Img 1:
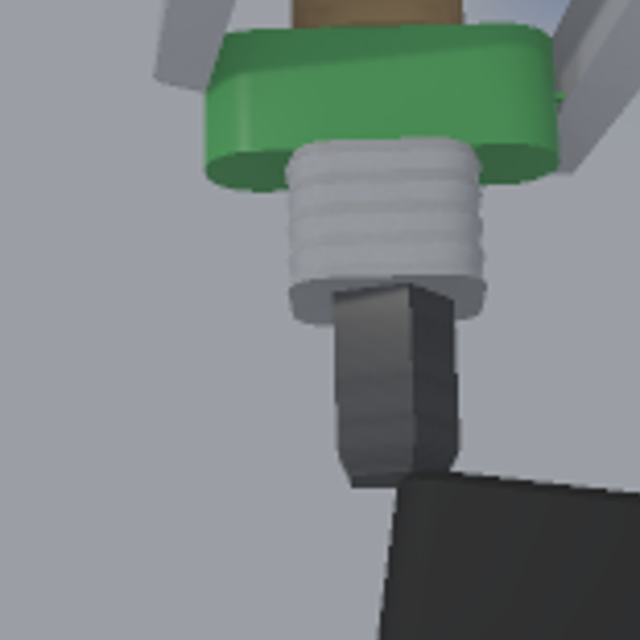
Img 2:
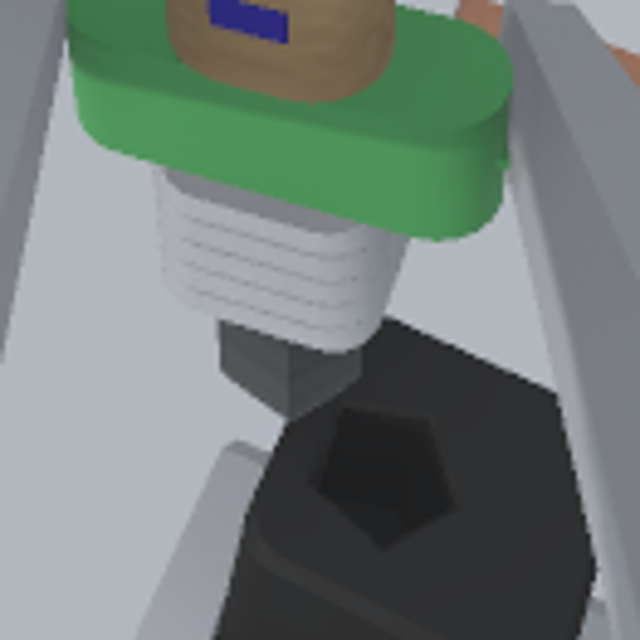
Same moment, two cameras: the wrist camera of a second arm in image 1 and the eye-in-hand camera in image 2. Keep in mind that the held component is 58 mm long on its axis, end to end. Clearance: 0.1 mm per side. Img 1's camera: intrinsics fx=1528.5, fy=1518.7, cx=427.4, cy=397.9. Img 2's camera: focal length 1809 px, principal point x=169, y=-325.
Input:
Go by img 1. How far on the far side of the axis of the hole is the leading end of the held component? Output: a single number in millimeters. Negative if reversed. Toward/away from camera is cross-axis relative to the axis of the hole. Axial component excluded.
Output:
4.5

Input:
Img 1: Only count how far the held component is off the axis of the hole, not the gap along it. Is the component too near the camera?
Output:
No

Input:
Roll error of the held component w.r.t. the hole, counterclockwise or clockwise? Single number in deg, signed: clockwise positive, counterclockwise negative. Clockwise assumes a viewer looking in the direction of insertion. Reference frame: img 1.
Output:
-3

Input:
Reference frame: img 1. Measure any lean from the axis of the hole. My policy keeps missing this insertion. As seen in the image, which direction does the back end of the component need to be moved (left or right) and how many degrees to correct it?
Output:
Right, 9 degrees

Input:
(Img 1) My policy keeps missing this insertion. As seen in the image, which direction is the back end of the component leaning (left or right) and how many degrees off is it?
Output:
Left, 9 degrees
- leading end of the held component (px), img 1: x=394, y=480
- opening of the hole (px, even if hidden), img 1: x=505, y=496
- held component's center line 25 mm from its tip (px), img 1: x=385, y=238
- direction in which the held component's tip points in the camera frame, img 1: [0.04, 0.97, -0.22]
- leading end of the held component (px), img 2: x=291, y=371
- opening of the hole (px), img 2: x=385, y=468
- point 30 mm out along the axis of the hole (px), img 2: x=445, y=290
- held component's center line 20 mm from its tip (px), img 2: x=286, y=236
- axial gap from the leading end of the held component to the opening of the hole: 0.9 mm
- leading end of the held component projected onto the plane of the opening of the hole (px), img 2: x=290, y=376
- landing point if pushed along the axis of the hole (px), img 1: x=392, y=489

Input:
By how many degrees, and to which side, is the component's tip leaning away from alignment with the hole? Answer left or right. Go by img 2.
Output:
9 degrees, right

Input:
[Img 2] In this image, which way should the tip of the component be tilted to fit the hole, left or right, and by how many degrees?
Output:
Left, 9 degrees
